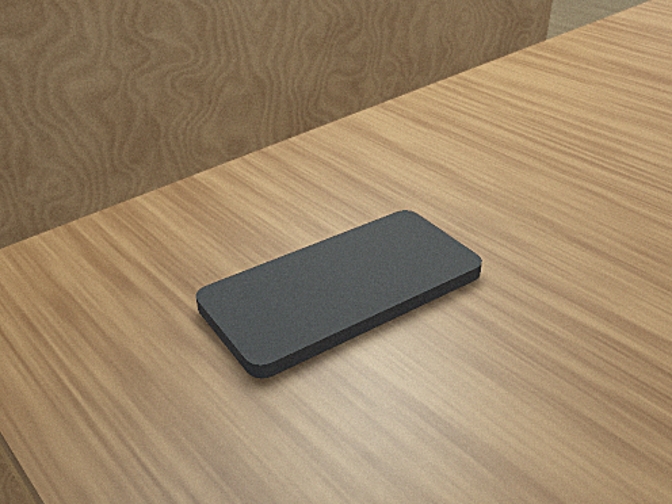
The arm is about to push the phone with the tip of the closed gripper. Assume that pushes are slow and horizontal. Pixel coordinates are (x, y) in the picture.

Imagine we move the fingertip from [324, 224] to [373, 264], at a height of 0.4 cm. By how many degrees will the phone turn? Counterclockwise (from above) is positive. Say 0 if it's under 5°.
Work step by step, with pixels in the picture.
In the picture, it goes mostly right.
The center of mass is at [343, 282].
The push's line passes above the center of mass.
Pushing right, above the center of mass, turns it clockwise.
Answer: -25
